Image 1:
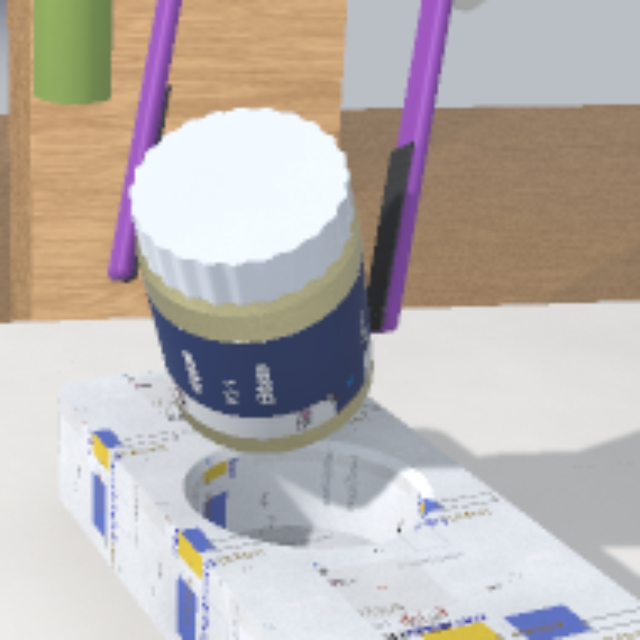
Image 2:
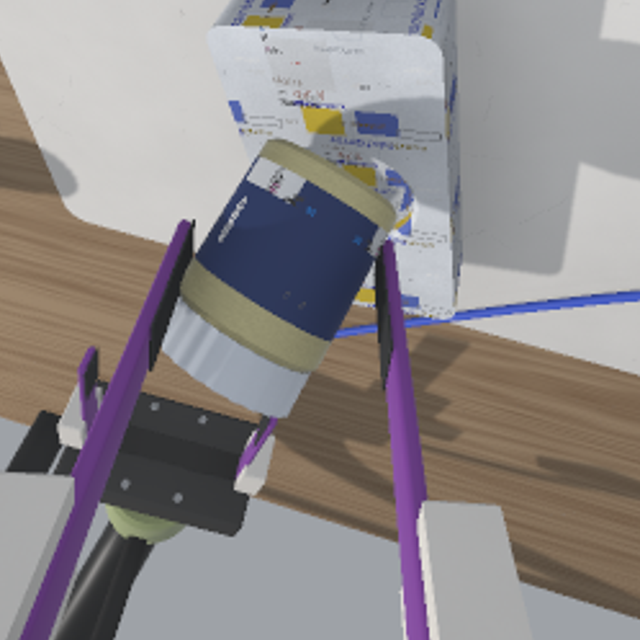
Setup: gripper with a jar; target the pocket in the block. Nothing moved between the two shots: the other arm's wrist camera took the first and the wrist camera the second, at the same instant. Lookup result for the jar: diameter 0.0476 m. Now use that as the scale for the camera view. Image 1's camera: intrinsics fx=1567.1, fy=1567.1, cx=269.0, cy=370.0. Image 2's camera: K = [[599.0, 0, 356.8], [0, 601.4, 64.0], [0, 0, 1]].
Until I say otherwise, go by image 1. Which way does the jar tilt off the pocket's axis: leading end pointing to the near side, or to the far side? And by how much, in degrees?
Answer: 30.5° to the far side

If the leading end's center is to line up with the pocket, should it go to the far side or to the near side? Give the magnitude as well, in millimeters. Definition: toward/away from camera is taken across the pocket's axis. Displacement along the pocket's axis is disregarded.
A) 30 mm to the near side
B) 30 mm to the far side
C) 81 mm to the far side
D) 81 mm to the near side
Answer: A

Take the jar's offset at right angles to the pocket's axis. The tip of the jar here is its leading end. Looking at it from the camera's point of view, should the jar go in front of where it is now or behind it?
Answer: front

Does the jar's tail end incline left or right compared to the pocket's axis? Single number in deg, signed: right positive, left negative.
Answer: -7.7

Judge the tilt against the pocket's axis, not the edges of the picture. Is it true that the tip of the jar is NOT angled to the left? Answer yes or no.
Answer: yes

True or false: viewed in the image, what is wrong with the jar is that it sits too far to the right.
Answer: False

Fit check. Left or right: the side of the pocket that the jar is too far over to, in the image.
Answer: Left
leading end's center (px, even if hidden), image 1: [273, 376]
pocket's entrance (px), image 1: [308, 489]
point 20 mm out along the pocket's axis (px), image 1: [313, 405]
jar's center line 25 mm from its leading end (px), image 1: [260, 307]
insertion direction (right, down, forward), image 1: [-0.05, 0.93, 0.36]
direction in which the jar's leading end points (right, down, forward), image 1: [0.11, 0.62, 0.78]
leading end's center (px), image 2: [334, 174]
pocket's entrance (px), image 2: [344, 197]
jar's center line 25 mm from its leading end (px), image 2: [292, 246]
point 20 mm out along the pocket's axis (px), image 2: [329, 244]
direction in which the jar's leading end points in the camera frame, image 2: [0.50, -0.82, 0.29]
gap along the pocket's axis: 15 mm
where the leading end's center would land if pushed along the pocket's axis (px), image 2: [345, 141]
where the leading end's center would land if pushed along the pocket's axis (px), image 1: [270, 432]
